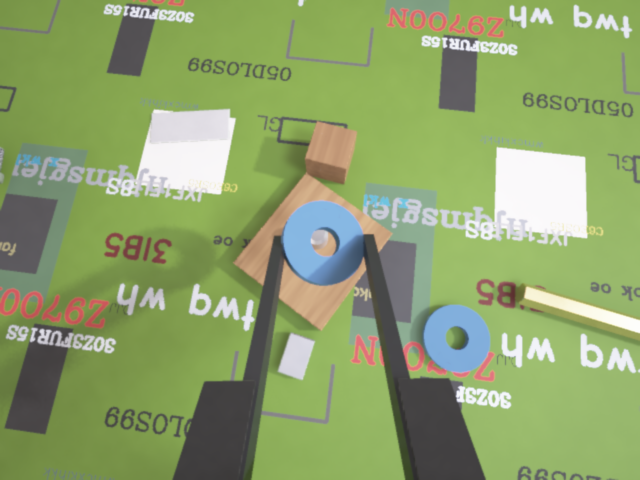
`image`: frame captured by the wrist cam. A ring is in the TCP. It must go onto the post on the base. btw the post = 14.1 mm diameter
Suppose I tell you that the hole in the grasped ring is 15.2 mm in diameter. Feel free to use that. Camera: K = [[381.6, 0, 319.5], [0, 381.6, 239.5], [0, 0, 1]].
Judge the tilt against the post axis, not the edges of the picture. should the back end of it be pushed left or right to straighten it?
left

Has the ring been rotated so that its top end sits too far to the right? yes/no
yes

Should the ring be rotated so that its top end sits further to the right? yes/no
no

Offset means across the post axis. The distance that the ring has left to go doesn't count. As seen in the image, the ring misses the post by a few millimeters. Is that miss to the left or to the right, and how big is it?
To the right, 3 mm

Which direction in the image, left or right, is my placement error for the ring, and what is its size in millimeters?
Right, 3 mm

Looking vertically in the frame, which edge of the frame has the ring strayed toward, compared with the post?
The bottom edge
